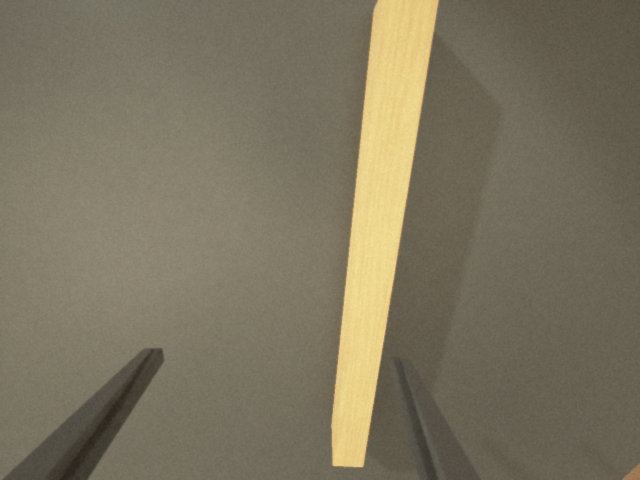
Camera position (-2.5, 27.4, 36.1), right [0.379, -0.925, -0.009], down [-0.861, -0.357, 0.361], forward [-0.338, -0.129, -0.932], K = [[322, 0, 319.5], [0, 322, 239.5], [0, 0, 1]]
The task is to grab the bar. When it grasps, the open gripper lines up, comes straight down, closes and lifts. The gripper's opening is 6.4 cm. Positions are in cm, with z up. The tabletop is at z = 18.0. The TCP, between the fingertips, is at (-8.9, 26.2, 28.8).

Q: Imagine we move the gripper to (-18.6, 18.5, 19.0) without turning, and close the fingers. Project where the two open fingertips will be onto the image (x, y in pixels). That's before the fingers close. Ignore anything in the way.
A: (307, 393) and (398, 396)

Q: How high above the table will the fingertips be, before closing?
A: 1.0 cm

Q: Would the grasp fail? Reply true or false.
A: false

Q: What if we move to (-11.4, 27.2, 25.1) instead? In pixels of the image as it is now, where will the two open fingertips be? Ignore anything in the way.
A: (168, 328) and (323, 334)

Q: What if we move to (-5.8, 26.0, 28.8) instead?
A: (196, 264) and (451, 274)
